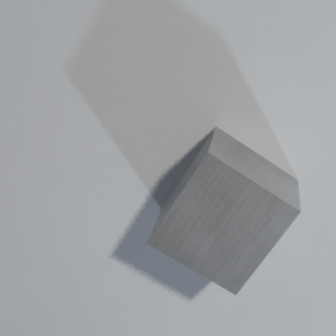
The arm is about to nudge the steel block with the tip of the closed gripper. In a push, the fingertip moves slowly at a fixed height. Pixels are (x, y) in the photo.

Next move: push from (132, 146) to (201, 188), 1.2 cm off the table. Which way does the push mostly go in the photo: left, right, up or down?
right

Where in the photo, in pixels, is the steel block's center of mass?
(225, 210)

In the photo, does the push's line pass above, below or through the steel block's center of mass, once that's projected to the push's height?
Through it

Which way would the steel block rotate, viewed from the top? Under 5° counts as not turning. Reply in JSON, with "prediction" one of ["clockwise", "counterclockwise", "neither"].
{"prediction": "neither"}
